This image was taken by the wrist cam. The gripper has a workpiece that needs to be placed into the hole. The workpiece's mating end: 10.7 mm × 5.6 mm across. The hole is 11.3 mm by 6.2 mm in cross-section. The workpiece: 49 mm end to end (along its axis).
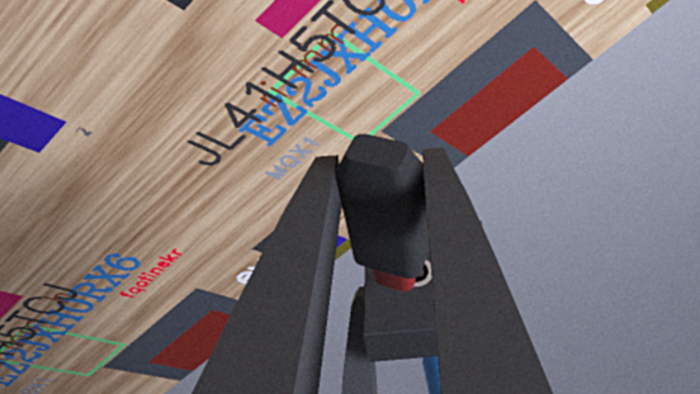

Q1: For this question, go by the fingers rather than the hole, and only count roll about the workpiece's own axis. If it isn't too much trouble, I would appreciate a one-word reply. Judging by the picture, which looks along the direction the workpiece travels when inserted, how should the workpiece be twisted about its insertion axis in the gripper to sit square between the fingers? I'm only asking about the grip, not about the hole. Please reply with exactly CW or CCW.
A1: CCW

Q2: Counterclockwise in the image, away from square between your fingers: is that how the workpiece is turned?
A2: No

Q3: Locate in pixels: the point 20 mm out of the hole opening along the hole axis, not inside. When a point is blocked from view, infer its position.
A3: (402, 229)

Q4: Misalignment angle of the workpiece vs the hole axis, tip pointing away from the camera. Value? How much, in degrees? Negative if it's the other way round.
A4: 0

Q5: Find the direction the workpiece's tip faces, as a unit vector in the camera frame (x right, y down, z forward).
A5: [0.03, 0.74, 0.67]

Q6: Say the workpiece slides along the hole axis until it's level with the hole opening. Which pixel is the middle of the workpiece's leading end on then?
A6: (397, 294)

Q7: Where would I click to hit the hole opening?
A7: (407, 272)

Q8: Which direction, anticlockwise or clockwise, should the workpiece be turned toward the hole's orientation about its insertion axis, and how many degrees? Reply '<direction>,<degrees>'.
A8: anticlockwise,22

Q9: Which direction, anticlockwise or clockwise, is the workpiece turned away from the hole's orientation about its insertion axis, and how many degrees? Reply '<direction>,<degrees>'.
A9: clockwise,22

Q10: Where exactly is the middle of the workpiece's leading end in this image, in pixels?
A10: (394, 278)

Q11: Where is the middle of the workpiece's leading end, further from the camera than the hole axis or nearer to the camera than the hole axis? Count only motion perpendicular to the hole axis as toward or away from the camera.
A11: Nearer

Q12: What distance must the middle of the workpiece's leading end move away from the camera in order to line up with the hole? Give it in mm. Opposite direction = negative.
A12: 5.6

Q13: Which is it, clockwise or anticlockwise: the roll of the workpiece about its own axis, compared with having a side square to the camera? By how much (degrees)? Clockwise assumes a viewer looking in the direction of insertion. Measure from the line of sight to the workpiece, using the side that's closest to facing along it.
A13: Clockwise, 28°

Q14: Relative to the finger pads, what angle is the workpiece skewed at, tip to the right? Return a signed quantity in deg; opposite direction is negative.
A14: 0

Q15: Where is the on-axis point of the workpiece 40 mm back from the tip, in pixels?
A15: (380, 178)
